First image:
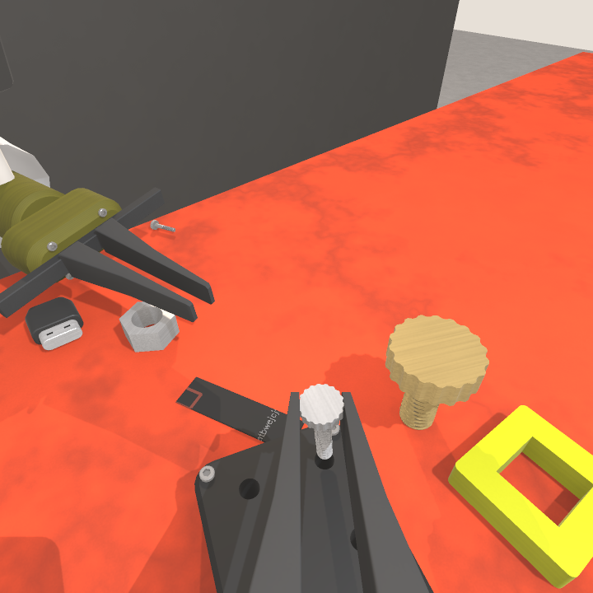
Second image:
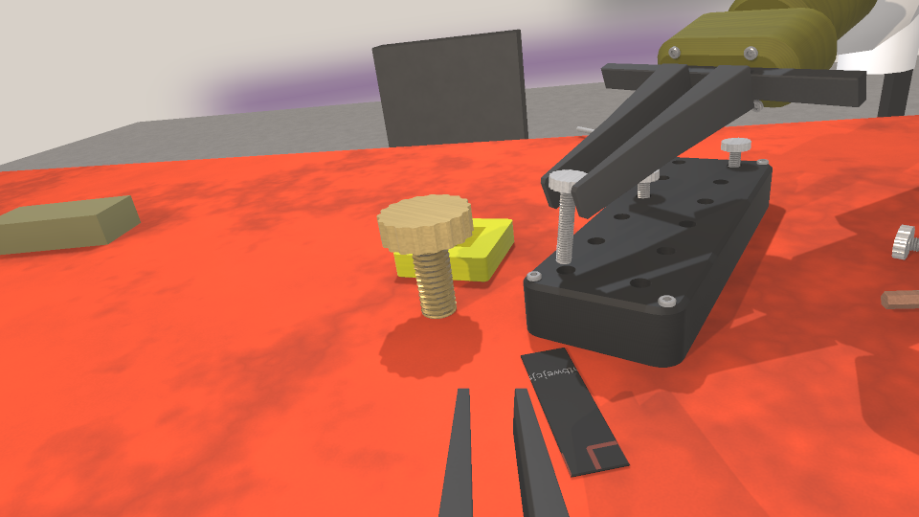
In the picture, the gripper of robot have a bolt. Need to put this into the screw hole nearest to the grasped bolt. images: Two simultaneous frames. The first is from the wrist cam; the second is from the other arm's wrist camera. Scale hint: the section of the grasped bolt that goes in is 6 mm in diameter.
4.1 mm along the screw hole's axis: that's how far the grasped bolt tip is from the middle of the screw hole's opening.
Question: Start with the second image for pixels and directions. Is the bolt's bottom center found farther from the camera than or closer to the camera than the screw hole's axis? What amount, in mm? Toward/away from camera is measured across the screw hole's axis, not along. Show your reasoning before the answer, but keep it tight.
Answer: The second image: bottom at [563, 261], screw hole at [566, 269]
The first image: bottom at [324, 451], screw hole at [324, 459]
Let g be the gap along the axis, d the offset away from the second image's camera, and s the offset to the right in the second image
s ≈ -0.7 mm
In the second image it looks 3.4 mm out along the axis: 0.89 g + 0.45 d = 3.4
In the first image it looks -0.1 mm across the axis (right is positive): 0.83 d - 0.56 s = -0.1
Solving: g = 4.1 mm, d = -0.6 mm
Final answer: closer, 0.6 mm

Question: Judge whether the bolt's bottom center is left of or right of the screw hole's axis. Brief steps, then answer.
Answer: Bottom at [563, 261], screw hole at [566, 269]
Gap along the axis ≈ 4.1 mm
Pushed straight in, it lands at [564, 270]
Its miss has a component of 1.9 px left
Scale that way ≈ 2.63 px/mm
Offset = 1.9 / 2.63 = 0.7 mm
Final answer: left

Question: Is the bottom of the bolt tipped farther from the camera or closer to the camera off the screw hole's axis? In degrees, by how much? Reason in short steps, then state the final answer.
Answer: Bottom at [563, 261]
30 mm back along its center line: [568, 186]
If it were straight, that would be at [559, 186]
The difference has a component of 0.4 px closer to the camera
At about 0.88 px/mm, that's 0.4 / 0.88 = 0.5 mm
Its top leans asin(0.5 / 30) = 1° that way, so its bottom points farther from the camera
Final answer: farther, 1°

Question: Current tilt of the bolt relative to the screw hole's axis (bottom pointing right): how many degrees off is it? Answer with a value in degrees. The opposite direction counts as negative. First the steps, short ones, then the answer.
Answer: Bottom at [563, 261]
30 mm back along its center line: [568, 186]
If it were straight, that would be at [559, 186]
The difference has a component of 8.9 px right
At about 2.82 px/mm, that's 8.9 / 2.82 = 3.2 mm
Its top leans asin(3.2 / 30) = 6° that way, so its bottom points left
Final answer: -6

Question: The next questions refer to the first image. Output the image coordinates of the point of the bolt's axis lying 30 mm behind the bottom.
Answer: [321, 410]

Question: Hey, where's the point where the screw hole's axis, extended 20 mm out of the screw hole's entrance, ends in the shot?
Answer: [326, 430]

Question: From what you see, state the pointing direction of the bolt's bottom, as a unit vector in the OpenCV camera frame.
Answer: [0.08, 0.70, 0.71]

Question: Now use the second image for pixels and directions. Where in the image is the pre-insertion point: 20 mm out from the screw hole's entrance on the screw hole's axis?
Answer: [563, 221]

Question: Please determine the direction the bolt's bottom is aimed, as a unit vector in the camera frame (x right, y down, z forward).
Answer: [0.02, 0.90, 0.44]

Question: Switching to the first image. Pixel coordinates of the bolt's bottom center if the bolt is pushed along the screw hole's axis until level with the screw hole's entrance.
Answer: [324, 457]

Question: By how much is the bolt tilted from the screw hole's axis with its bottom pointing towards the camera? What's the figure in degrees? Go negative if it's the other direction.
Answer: -5

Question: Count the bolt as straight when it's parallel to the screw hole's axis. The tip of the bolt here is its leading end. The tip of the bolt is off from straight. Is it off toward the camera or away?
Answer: away

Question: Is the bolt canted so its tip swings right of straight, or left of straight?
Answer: Right

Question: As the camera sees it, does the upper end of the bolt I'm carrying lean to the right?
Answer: No
